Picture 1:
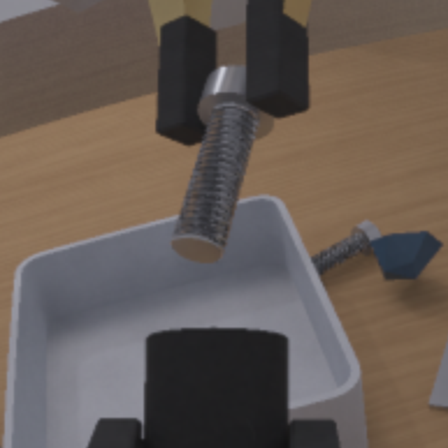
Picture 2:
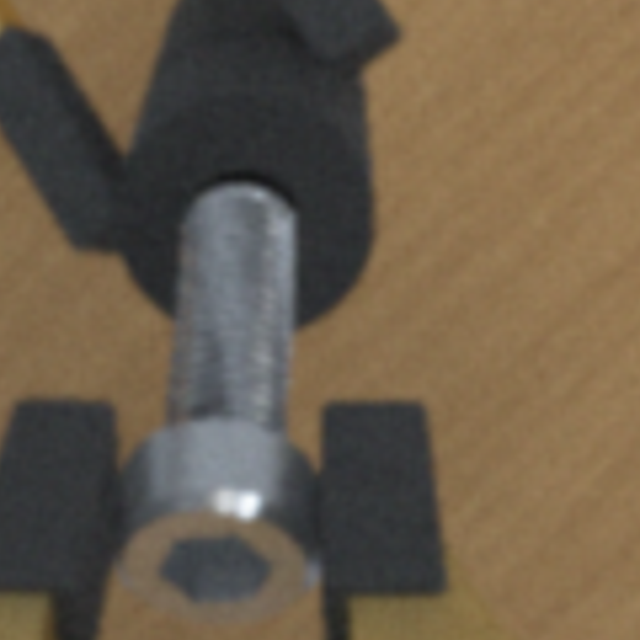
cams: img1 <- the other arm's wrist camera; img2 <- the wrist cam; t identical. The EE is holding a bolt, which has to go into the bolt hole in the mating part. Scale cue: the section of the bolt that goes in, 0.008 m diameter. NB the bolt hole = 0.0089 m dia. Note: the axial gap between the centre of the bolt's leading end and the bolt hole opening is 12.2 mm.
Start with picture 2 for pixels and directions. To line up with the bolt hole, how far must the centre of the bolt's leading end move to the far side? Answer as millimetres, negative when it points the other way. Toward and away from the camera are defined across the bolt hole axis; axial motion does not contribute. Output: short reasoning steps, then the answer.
Picture 2: tip at (240, 227), bolt hole at (243, 223)
Picture 1: tip at (196, 250), bolt hole at (217, 337)
Let g be the gap along the axis, d the offset away from picture 2's camera, and s the offset to the right in picture 2
s ≈ -0.2 mm
In picture 2 it looks 0.3 mm out along the axis: 0.36 g + 0.93 d = 0.3
In picture 1 it looks 12.5 mm out along the axis: 0.99 g - 0.09 d - 0.1 s = 12.5
Solving: g = 12.2 mm, d = -4.4 mm
So: +4.4
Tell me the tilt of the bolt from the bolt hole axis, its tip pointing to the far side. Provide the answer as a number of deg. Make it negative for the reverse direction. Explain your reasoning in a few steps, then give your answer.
Tip at (240, 227)
30 mm back along its center line: (216, 553)
If it were straight, that would be at (219, 421)
The difference has a component of 145.4 px to the far side
At about 15.01 px/mm, that's 145.4 / 15.01 = 9.7 mm
Its tail end leans asin(9.7 / 30) = 19° that way, so its tip points to the near side
So: -19
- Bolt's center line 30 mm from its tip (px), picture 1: (242, 93)
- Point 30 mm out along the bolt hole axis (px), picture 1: (219, 144)
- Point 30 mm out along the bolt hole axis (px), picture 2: (226, 394)
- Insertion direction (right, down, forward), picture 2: [-0.03, -0.36, 0.93]
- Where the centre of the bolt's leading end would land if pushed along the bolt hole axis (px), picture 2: (246, 170)
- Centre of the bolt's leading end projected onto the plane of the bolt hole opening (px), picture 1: (195, 334)
